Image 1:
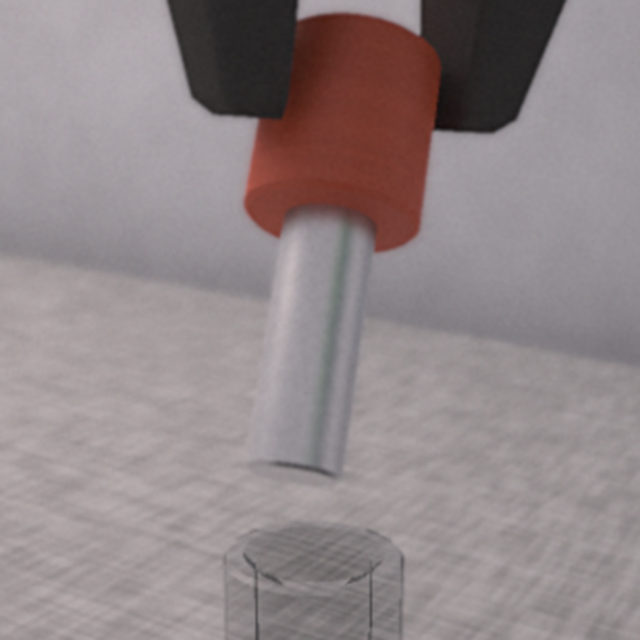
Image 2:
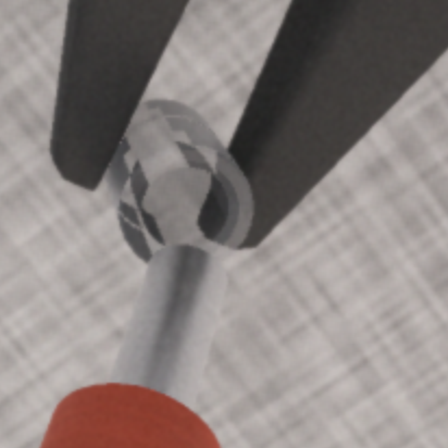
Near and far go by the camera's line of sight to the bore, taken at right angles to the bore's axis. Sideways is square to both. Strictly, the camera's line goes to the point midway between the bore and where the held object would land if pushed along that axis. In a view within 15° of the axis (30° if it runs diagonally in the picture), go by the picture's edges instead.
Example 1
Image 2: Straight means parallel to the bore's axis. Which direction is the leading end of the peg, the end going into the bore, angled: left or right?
right

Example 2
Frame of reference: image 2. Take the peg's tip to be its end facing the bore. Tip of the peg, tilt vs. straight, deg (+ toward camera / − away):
13°

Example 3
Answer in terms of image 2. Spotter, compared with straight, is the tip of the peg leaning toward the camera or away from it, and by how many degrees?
Toward the camera, 13°

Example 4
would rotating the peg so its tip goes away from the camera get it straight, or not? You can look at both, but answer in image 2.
yes

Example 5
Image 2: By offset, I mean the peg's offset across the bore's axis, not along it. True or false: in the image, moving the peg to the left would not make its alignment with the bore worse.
False

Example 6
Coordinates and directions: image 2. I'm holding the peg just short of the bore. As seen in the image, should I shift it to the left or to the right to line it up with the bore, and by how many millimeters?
To the right, 2.6 mm

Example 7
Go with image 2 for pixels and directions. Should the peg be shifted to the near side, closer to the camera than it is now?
Yes
